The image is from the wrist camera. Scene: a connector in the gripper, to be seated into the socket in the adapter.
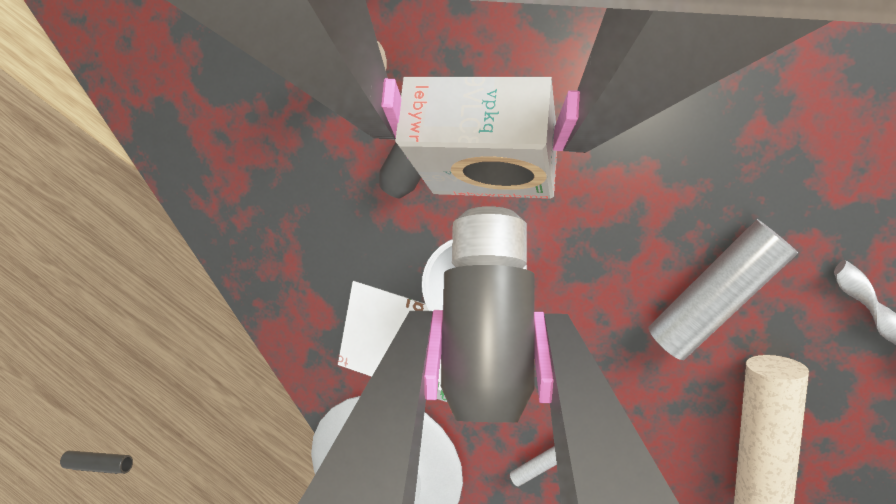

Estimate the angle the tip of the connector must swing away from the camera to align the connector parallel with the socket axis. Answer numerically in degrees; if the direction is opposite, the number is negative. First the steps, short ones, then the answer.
If it were straight, the connector would be seen about 74° from end-on
It's seen about 73° from end-on
Its back end leans 74 - 73 = 1° towards the camera, so its tip points away from the camera
So: -1
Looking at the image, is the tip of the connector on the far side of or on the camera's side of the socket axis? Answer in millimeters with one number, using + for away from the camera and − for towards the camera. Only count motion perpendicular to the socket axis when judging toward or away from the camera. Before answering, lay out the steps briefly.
Tip at (489, 214), socket at (498, 174)
Gap along the axis ≈ 10.7 mm
Pushed straight in, it lands at (493, 169)
Its miss has a component of 4.1 px towards the camera
Scale that way ≈ 1.45 px/mm
Offset = 4.1 / 1.45 = 2.8 mm
So: -2.8
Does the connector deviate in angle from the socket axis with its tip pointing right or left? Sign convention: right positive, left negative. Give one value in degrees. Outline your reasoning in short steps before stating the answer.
Tip at (489, 214)
30 mm back along its center line: (487, 347)
If it were straight, that would be at (477, 346)
The difference has a component of 10.6 px right
At about 4.62 px/mm, that's 10.6 / 4.62 = 2.3 mm
Its back end leans asin(2.3 / 30) = 4° that way, so its tip points left
So: -4
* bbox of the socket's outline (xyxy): [462, 161, 534, 185]
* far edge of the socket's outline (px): (497, 185)
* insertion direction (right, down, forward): [0.10, -0.97, 0.21]
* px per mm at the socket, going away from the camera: 1.4
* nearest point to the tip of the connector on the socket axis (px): (494, 217)
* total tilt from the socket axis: 5°
